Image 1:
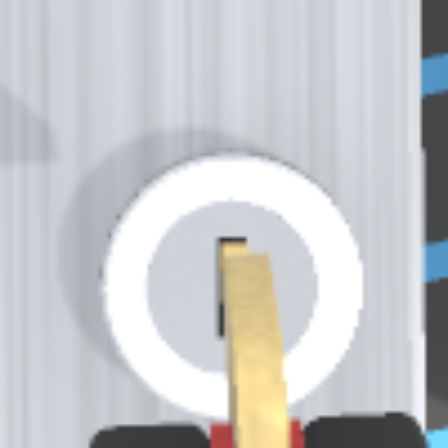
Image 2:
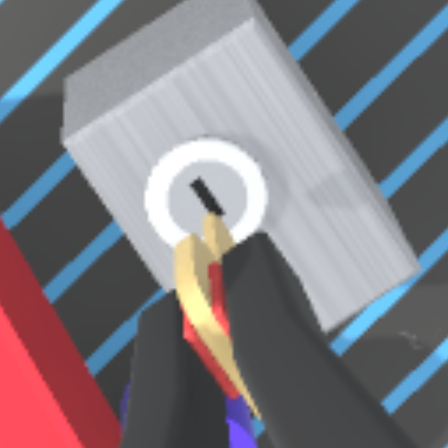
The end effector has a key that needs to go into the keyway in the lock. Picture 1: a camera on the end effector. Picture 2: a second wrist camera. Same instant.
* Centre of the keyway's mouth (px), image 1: (231, 287)
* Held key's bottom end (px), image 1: (234, 273)
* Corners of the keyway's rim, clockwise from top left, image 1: (217, 237), (245, 236), (246, 338), (218, 338)
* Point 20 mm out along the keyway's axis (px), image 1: (243, 362)
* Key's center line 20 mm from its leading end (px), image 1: (246, 371)
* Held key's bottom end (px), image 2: (219, 227)
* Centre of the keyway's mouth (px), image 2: (207, 199)
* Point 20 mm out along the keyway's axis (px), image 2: (218, 252)
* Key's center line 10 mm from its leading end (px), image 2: (223, 251)
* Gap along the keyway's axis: 6.1 mm
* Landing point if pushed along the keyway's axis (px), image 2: (216, 211)
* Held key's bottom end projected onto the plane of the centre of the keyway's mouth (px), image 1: (230, 252)

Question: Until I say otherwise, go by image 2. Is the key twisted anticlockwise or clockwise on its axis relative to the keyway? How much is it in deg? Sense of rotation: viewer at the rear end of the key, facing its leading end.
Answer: 2° anticlockwise

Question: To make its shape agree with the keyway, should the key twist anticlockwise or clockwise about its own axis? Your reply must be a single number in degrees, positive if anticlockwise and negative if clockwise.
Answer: -2

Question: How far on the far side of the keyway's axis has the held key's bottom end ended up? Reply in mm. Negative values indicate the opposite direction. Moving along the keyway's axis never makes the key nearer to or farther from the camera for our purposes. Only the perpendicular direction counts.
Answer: 2.5
